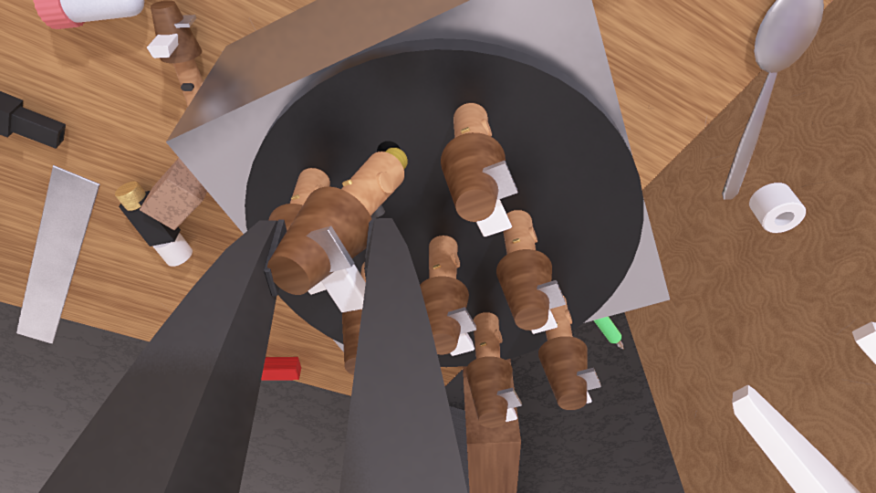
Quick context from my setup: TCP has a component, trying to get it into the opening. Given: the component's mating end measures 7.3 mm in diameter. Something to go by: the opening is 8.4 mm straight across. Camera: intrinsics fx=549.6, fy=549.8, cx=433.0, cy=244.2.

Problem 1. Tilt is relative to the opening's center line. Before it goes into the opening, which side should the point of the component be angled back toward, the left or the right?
It should be angled back toward the left.
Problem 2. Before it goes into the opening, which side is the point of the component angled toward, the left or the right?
It's angled toward the right.
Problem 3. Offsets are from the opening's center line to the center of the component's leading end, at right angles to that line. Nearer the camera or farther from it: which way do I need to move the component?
Farther from it.
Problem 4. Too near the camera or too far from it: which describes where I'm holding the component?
Too near the camera.
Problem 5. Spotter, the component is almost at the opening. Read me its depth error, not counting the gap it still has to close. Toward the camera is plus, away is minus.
+14.5 mm
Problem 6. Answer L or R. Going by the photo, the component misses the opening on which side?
R
